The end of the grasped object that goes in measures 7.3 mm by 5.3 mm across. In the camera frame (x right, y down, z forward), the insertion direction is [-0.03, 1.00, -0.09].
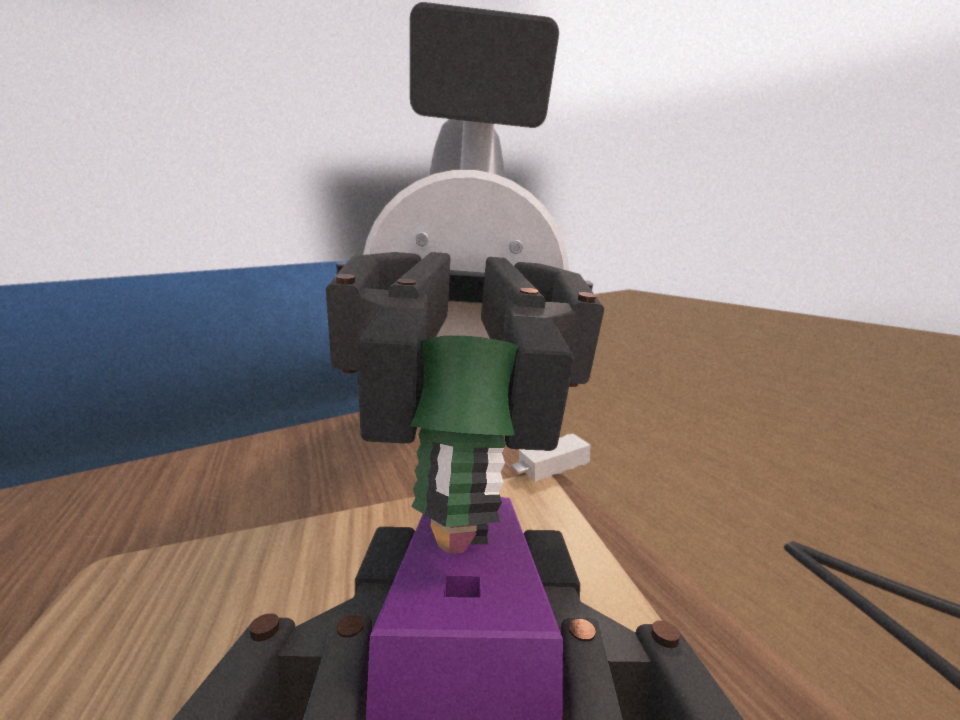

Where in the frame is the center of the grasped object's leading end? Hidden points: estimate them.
(451, 549)

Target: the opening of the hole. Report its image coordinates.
(462, 586)

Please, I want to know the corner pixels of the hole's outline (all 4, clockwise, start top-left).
(446, 575), (479, 576), (480, 597), (443, 596)

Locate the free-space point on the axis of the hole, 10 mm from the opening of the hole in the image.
(464, 529)

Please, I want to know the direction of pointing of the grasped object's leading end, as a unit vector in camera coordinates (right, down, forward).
[-0.08, 0.99, -0.13]

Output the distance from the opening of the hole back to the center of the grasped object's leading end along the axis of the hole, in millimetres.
6.7 mm

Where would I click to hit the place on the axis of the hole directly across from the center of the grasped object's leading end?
(463, 547)

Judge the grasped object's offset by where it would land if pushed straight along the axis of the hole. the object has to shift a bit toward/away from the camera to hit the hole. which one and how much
away, 1.1 mm

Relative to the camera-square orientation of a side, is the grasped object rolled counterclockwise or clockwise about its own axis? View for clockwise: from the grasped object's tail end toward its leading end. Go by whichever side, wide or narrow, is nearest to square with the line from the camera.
Counterclockwise

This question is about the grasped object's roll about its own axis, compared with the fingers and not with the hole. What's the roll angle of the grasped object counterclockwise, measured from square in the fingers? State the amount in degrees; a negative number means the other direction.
+29.3

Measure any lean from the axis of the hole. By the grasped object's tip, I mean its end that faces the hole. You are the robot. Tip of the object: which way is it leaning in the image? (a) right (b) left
b

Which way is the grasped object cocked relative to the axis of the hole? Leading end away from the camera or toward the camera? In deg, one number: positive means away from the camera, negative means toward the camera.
-2.0

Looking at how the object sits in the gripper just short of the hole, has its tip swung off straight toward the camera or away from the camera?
Its tip has swung 2.0° toward the camera.

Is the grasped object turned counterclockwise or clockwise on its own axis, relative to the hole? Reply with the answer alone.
Counterclockwise
